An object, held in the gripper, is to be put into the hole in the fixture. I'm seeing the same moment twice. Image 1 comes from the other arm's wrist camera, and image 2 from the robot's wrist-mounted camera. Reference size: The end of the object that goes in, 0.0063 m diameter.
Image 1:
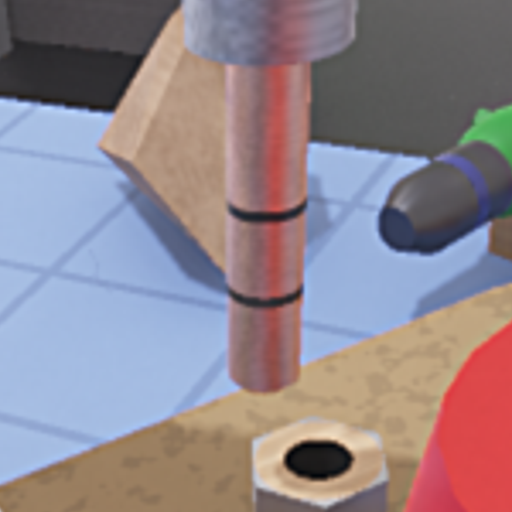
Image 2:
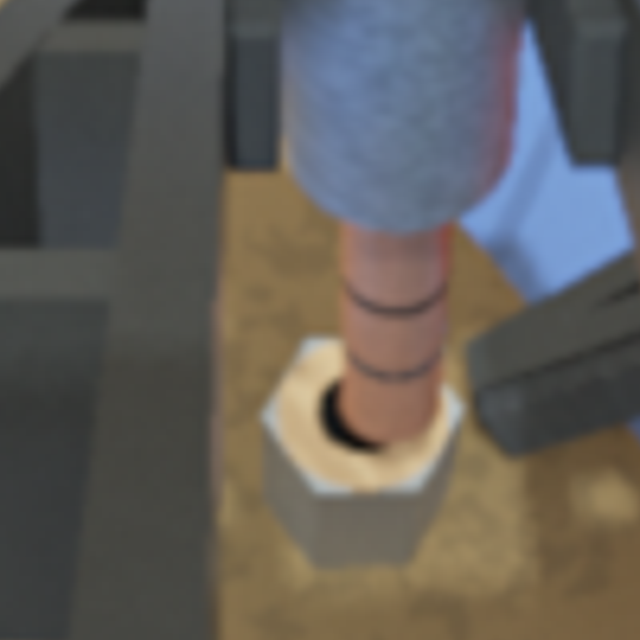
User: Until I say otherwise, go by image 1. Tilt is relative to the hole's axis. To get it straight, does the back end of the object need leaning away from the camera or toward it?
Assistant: Toward the camera

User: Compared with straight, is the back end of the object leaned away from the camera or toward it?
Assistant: Away from the camera

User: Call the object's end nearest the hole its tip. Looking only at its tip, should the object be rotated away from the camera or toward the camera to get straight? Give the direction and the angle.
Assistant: Away from the camera, 2.0°

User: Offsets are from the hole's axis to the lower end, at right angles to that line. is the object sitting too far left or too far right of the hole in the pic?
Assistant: too far left

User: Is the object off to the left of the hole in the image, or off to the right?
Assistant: It's off to the left.

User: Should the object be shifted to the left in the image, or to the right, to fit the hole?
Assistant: It should be shifted to the right.

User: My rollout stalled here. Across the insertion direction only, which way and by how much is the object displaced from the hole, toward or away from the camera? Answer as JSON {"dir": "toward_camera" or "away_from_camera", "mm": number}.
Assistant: {"dir": "toward_camera", "mm": 1.5}

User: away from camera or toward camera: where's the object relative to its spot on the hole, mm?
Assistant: toward camera, 1.5 mm
